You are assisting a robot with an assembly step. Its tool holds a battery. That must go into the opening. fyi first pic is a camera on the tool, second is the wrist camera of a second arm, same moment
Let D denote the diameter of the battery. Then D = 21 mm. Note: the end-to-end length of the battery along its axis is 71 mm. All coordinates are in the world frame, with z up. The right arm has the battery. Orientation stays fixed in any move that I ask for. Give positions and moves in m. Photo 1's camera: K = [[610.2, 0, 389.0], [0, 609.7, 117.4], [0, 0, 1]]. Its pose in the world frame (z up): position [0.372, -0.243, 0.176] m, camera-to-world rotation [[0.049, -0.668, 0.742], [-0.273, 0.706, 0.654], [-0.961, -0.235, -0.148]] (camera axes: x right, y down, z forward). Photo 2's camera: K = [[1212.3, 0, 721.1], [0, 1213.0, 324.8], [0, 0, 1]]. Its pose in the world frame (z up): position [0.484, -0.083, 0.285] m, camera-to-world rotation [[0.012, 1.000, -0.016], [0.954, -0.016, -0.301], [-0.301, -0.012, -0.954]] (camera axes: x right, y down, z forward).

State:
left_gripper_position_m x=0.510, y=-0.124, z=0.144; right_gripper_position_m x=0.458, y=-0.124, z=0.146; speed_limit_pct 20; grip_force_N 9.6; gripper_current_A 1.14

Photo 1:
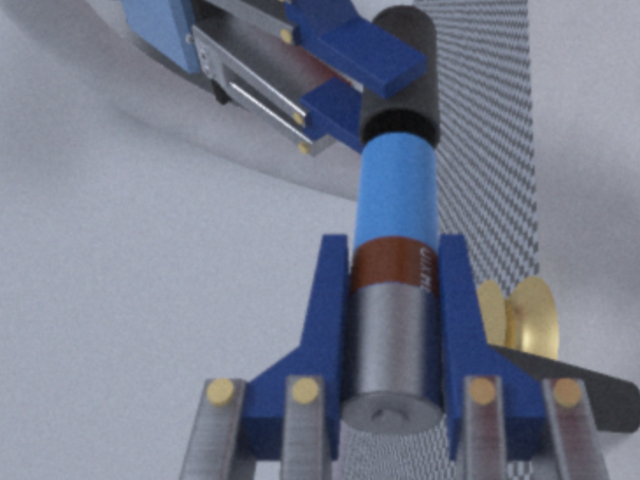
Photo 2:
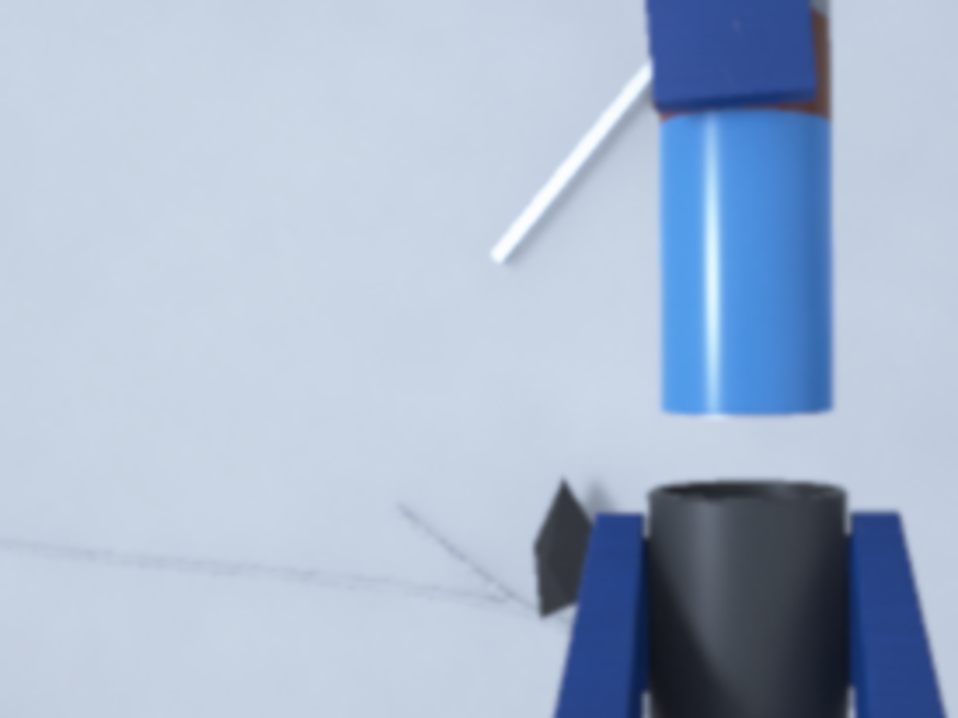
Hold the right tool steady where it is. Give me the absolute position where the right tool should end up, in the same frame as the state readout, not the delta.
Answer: x=0.458, y=-0.124, z=0.146

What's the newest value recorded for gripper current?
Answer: 1.14 A
